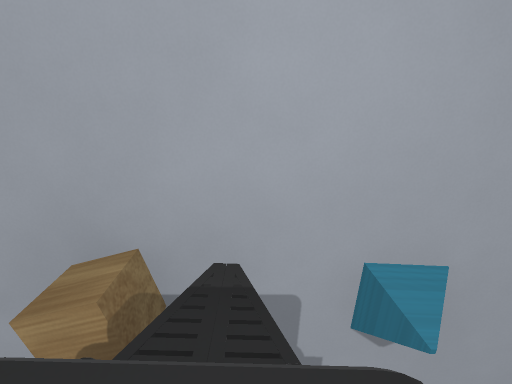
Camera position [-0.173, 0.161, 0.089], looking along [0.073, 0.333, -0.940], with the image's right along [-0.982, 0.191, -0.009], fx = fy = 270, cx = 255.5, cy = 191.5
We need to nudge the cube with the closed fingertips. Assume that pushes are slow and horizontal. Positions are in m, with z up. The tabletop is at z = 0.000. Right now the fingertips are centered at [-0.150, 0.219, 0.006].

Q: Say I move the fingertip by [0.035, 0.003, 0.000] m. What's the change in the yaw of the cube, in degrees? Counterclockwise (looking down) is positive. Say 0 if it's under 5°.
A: 0

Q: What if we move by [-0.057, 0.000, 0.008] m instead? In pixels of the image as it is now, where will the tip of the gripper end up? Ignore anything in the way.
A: [395, 259]

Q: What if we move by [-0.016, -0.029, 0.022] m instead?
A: [251, 218]

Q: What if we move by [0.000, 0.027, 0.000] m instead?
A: [241, 326]

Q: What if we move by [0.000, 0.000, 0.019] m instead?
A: [219, 309]
